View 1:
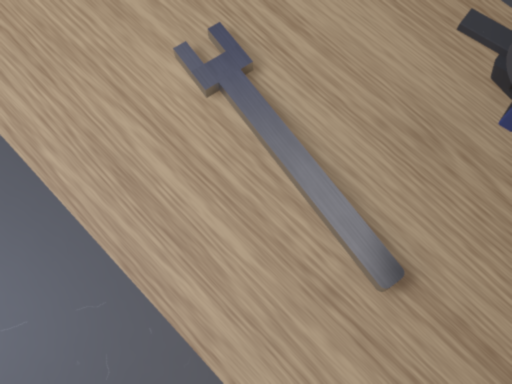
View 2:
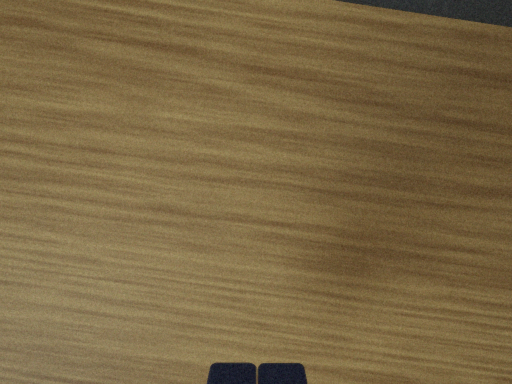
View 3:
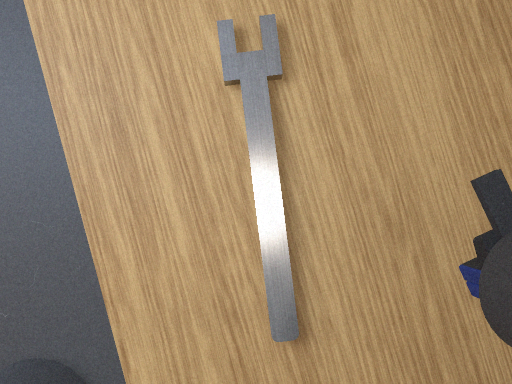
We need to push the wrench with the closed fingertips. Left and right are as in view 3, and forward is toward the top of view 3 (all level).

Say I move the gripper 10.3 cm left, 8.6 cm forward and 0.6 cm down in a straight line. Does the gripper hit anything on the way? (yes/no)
no
